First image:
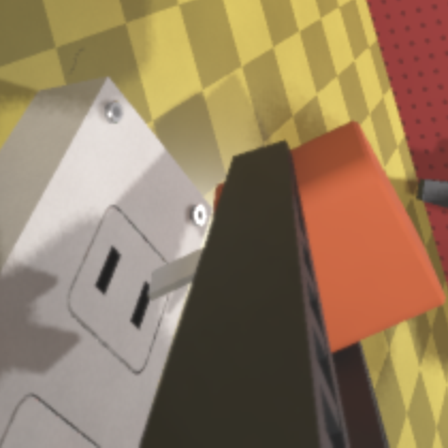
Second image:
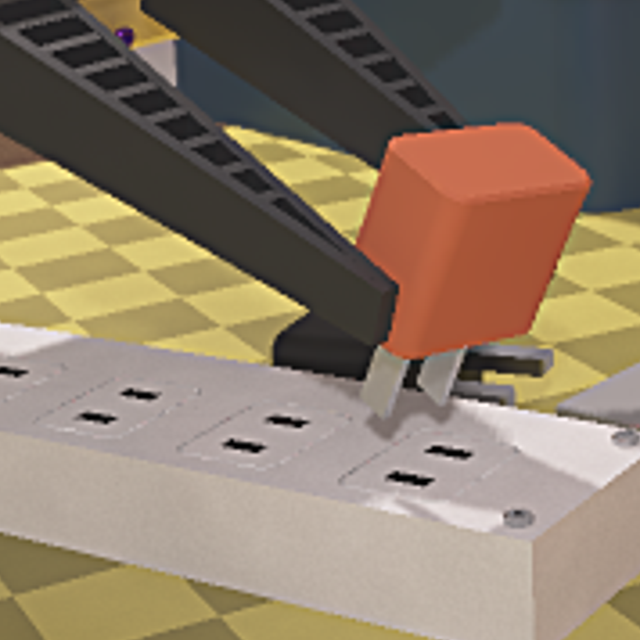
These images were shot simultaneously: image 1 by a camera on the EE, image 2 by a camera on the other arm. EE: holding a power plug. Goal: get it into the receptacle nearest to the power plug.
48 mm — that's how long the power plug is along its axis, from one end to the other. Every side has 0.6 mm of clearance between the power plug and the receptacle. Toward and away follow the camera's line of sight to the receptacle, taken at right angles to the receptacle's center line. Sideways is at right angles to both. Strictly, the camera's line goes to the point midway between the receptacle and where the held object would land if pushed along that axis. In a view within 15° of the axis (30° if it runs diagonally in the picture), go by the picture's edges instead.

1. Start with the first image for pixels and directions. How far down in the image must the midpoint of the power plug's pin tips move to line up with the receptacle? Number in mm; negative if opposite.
-4
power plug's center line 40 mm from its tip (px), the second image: (476, 202)
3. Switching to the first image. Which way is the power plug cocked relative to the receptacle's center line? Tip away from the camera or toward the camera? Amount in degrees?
toward, 12 degrees
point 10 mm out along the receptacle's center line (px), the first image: (165, 287)
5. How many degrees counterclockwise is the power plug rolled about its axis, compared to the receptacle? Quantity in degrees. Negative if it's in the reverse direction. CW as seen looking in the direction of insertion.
-16
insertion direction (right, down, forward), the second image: [0.02, 0.86, 0.51]
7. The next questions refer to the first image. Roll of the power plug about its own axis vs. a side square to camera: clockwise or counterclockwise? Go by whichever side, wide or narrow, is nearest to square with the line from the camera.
counterclockwise
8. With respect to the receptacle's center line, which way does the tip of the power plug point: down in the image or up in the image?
down
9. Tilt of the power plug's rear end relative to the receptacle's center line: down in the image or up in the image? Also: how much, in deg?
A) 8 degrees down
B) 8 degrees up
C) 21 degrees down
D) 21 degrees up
D
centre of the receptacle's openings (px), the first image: (125, 287)
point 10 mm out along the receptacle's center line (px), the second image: (426, 410)
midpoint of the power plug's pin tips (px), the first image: (167, 312)
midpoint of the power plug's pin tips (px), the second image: (402, 401)
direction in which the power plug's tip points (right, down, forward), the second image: [-0.34, 0.69, 0.65]
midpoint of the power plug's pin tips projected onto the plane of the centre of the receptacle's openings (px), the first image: (121, 311)
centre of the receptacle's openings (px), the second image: (429, 465)
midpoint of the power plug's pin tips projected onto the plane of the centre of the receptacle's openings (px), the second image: (405, 464)
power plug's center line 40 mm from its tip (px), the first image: (359, 224)
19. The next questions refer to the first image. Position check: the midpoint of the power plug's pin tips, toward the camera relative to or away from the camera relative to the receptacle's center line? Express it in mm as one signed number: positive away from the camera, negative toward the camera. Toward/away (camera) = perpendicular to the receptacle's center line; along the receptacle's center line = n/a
-1
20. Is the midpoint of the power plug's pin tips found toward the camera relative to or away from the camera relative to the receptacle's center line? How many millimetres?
toward, 1 mm
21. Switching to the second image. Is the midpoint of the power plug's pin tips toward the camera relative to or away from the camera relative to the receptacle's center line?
away
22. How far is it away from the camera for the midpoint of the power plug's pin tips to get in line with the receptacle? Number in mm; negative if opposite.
-1
